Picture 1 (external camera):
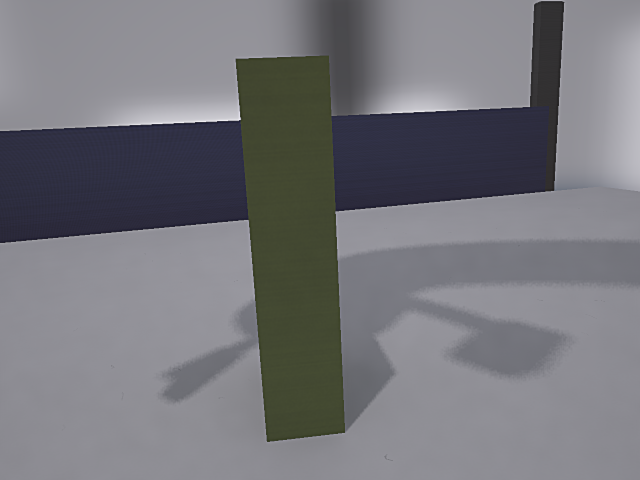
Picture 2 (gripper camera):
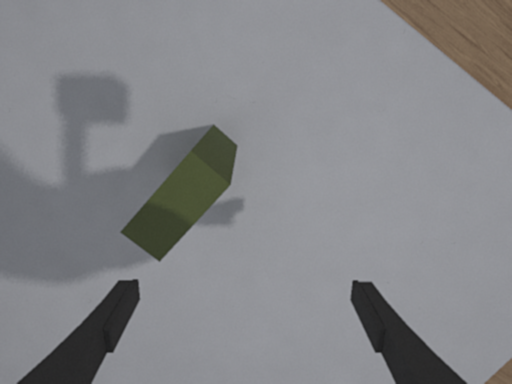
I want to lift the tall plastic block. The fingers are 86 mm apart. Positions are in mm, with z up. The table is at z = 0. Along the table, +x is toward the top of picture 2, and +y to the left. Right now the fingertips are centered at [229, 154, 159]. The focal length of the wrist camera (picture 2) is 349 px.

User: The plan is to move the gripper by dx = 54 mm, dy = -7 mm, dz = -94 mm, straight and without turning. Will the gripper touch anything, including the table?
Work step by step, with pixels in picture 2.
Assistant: Path of the gripper's tip: [246, 289] to [257, 127]
Height above the table: 159 mm to 65 mm
After 49 mm, a finger hits the tall plastic block at [162, 206].
Answer: Yes

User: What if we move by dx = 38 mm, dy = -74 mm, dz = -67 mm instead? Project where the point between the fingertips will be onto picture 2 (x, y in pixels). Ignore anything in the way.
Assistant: [378, 163]

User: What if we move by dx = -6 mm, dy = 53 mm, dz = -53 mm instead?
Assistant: [151, 246]

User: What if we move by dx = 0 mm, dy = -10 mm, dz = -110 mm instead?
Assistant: [261, 202]
